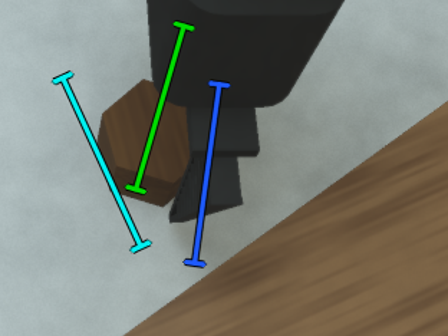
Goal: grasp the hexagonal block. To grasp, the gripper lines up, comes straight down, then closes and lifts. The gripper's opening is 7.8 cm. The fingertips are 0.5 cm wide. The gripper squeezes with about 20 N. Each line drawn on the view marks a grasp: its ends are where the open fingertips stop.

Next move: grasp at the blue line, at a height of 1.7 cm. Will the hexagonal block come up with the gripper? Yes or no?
No
